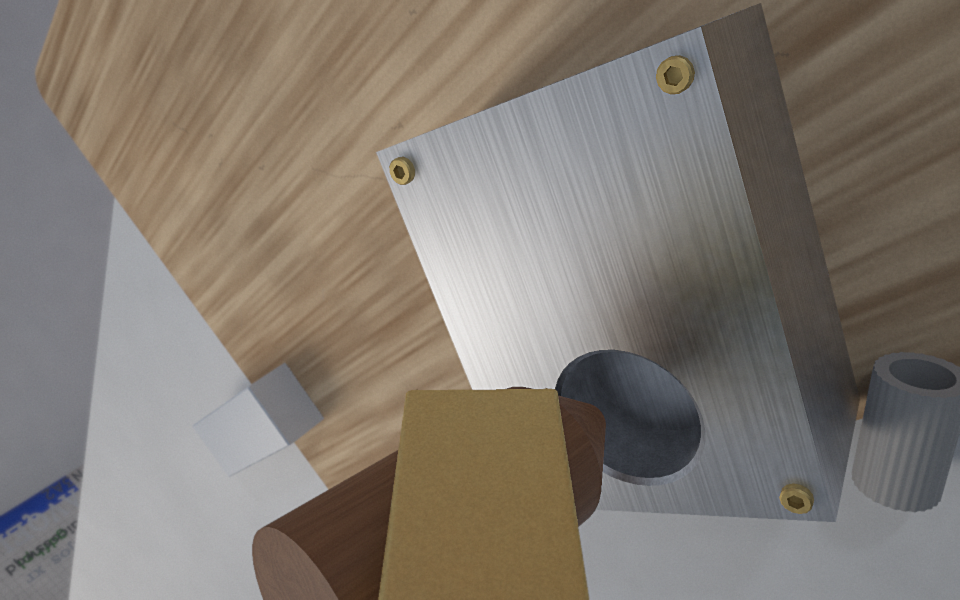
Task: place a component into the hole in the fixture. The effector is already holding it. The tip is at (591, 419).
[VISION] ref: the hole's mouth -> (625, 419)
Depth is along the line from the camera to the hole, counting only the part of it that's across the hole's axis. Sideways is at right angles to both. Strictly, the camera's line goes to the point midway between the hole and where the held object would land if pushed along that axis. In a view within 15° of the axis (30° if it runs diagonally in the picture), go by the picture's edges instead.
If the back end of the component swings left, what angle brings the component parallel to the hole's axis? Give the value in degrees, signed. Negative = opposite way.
-13
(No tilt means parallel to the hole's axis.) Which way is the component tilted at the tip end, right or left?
Right
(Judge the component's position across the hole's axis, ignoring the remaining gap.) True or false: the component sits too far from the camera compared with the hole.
False
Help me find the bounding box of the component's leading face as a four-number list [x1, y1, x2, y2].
[577, 403, 605, 435]
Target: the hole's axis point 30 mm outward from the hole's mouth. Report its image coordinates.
(564, 511)
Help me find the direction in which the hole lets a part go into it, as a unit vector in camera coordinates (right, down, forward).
[0.51, -0.41, 0.75]
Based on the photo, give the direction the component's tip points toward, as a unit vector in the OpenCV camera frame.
[0.69, -0.30, 0.66]
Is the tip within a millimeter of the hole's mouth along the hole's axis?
no
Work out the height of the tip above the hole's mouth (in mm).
9
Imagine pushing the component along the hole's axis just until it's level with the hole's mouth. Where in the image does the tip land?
(608, 395)
